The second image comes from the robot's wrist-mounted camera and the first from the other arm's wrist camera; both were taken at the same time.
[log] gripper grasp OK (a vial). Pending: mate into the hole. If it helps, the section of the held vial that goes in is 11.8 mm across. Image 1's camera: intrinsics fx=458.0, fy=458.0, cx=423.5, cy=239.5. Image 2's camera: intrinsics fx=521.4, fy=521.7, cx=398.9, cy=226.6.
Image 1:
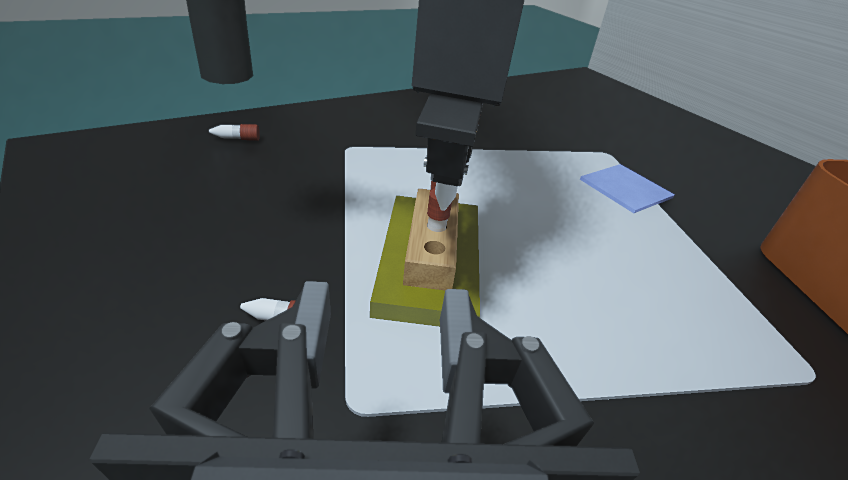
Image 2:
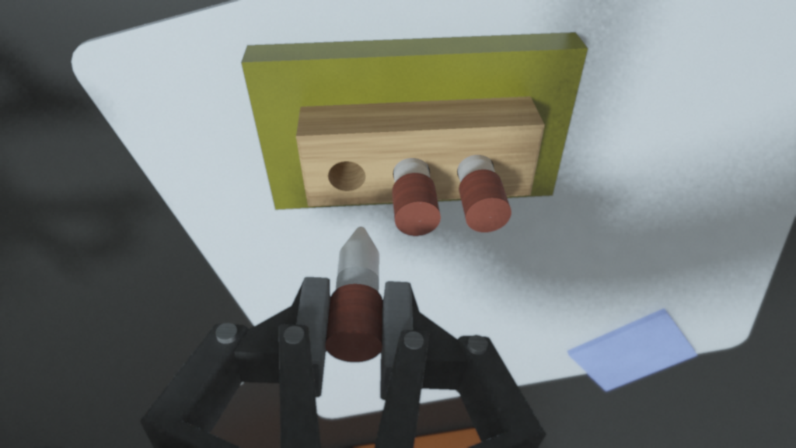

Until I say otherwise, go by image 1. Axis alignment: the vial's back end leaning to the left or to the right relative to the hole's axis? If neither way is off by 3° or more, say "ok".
ok
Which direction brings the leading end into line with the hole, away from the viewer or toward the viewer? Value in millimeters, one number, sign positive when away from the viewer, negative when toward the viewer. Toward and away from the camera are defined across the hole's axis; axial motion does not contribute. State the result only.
-4.5
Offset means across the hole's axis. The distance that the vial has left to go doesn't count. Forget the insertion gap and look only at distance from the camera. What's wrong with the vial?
Too far from the camera.
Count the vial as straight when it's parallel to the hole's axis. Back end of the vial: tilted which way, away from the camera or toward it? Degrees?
Toward the camera, 3°
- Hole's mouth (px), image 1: (434, 247)
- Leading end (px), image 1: (443, 209)
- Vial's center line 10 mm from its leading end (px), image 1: (445, 194)
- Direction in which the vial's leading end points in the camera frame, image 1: [-0.10, 0.75, 0.66]
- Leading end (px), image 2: (360, 229)
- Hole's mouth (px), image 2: (346, 176)
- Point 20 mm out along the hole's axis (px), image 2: (346, 215)
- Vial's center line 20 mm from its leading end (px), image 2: (357, 279)
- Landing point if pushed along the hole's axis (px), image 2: (360, 180)
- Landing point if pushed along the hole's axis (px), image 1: (438, 243)
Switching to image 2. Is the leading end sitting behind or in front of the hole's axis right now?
Behind
